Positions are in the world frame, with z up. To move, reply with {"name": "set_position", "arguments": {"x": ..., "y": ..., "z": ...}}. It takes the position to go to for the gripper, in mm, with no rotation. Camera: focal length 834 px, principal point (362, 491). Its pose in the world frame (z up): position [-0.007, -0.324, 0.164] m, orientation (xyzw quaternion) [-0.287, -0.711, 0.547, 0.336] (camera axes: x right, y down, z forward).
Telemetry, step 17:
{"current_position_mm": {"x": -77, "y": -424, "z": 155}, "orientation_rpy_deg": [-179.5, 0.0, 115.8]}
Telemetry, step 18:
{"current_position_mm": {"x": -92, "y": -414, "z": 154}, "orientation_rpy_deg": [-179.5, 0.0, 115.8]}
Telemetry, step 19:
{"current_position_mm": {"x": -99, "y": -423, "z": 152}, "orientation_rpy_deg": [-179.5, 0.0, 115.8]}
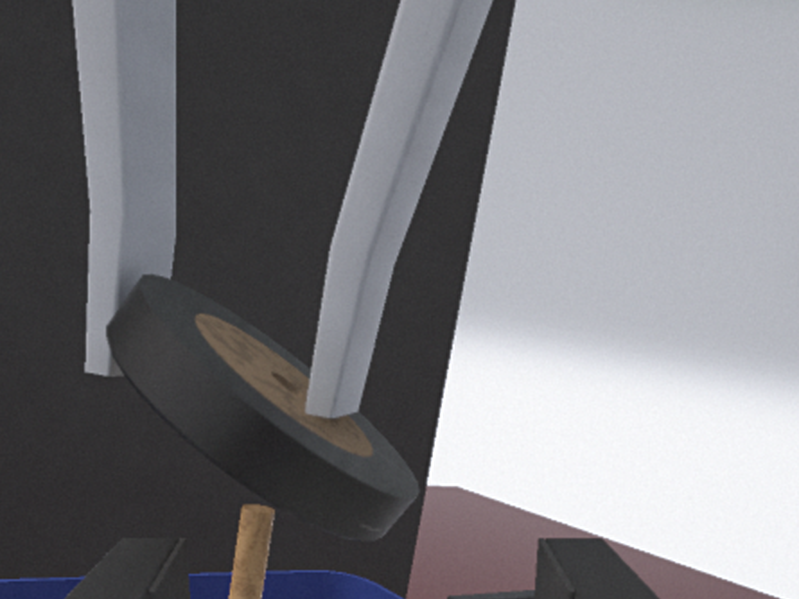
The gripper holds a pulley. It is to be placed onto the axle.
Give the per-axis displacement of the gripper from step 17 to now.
{"x": -22, "y": 1, "z": -3}
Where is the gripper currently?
{"x": -99, "y": -423, "z": 152}
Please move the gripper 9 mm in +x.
{"name": "set_position", "arguments": {"x": -90, "y": -423, "z": 152}}
